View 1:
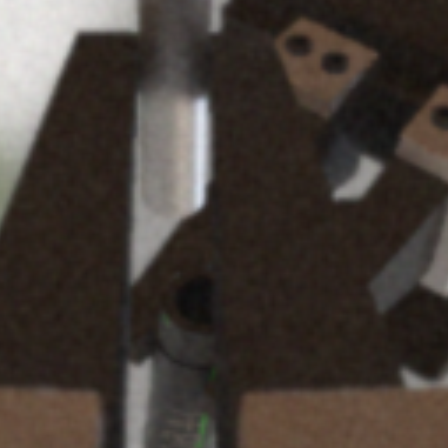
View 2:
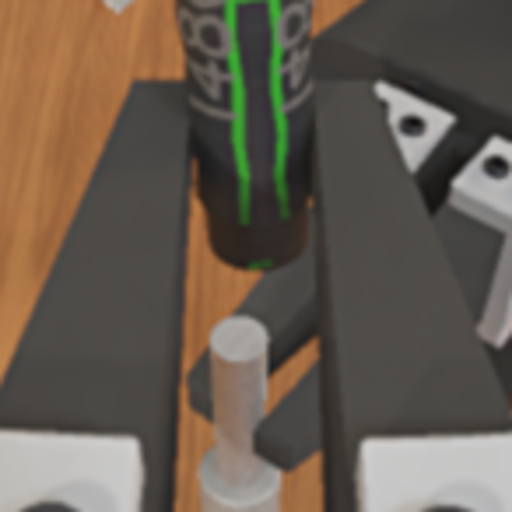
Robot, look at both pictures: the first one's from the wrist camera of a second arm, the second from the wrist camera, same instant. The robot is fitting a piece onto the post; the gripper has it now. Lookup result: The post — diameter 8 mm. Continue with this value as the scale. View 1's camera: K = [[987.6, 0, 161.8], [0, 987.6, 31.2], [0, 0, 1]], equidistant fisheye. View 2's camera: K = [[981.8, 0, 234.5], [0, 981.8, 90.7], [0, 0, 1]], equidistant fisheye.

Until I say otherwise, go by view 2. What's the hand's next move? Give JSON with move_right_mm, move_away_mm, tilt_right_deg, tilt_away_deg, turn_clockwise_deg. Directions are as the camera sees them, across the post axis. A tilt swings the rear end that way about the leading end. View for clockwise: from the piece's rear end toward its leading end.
{"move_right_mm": -2.5, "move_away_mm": 4.2, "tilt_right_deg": 3, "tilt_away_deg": -2, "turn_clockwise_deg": 0}
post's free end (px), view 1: (173, 194)
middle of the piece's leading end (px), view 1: (203, 300)
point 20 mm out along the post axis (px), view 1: (172, 286)
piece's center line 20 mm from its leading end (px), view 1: (191, 369)
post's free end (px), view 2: (239, 339)
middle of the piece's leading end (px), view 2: (258, 236)
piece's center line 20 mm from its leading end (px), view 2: (250, 101)
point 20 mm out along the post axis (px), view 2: (238, 243)
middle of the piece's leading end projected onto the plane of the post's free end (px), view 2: (256, 363)
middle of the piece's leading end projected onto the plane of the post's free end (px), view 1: (208, 184)
